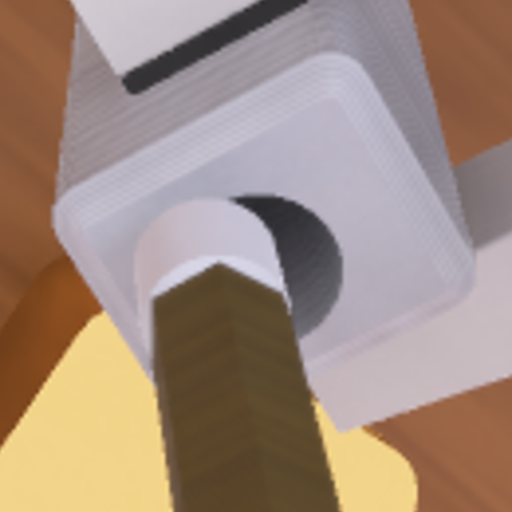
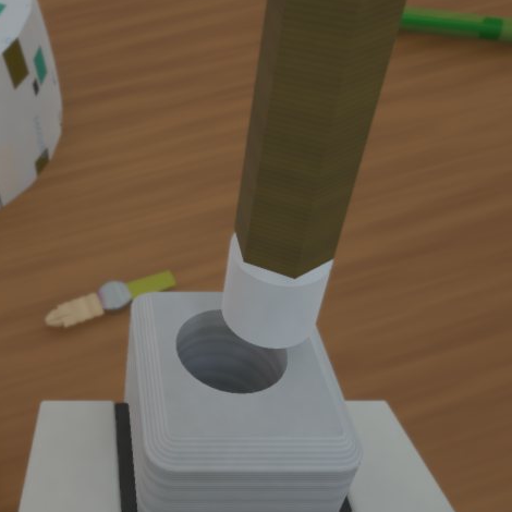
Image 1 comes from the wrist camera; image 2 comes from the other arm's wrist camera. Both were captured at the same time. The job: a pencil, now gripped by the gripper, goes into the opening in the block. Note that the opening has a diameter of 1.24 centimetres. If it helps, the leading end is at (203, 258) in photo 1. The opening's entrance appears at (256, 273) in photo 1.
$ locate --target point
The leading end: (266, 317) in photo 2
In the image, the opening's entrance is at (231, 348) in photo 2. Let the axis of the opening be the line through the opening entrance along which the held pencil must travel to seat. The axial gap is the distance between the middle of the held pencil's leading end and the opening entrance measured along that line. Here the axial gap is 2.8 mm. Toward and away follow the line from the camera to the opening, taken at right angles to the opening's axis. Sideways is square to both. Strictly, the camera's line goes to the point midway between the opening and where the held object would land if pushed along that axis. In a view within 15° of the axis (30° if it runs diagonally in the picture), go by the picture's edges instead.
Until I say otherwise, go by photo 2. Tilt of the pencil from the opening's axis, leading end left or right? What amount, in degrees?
Right, 1°

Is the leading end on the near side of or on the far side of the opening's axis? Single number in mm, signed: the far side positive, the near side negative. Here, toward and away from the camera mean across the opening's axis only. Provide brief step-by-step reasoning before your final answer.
Photo 2: leading end at (266, 317), opening at (231, 348)
Photo 1: leading end at (203, 258), opening at (256, 273)
Let g be the gap along the axis, d the offset away from photo 2's camera, and s the offset to the right in photo 2
s ≈ 3.0 mm
In photo 2 it looks 4.3 mm out along the axis: 0.68 g + 0.73 d - 0.02 s = 4.3
In photo 1 it looks -3.7 mm across the axis (right is positive): -1.0 d - 0.09 s = -3.7
Solving: g = 2.7 mm, d = 3.4 mm
So: 3.4

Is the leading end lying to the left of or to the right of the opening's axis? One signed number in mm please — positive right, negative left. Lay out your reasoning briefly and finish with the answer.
Leading end at (266, 317), opening at (231, 348)
Gap along the axis ≈ 2.8 mm
Pushed straight in, it lands at (262, 334)
Its miss has a component of 27.6 px right
Scale that way ≈ 9.16 px/mm
Offset = 27.6 / 9.16 = 3.0 mm
So: 3.0

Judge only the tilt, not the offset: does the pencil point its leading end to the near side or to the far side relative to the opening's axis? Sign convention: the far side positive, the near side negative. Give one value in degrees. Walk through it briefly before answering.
Leading end at (266, 317)
30 mm back along its center line: (315, 82)
If it were straight, that would be at (327, 72)
The difference has a component of 10.9 px to the near side
At about 5.03 px/mm, that's 10.9 / 5.03 = 2.2 mm
Its rear end leans asin(2.2 / 30) = 4° that way, so its leading end points to the far side
So: 4
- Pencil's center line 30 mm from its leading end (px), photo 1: (244, 464)
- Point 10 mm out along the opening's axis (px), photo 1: (260, 333)
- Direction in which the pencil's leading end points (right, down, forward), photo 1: [0.02, -0.47, 0.88]
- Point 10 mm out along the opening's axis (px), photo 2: (244, 283)
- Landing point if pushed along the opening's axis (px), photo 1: (203, 243)

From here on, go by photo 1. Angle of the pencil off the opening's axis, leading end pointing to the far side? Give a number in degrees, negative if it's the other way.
-1
